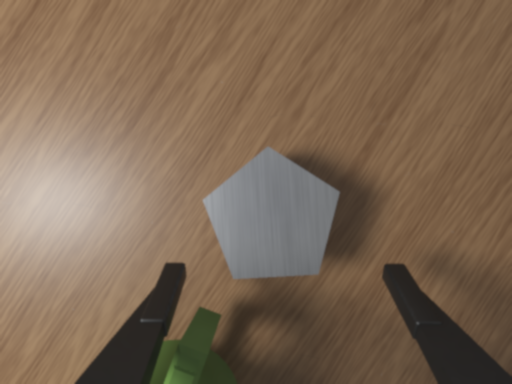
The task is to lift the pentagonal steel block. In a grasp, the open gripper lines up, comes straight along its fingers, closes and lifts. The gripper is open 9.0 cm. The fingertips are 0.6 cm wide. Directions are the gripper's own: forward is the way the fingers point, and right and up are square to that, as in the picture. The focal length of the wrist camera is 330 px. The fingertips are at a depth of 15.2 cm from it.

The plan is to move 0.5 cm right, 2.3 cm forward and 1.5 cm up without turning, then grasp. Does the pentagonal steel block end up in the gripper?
Yes.

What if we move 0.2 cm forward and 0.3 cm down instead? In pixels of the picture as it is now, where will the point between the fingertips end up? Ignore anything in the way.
[283, 272]
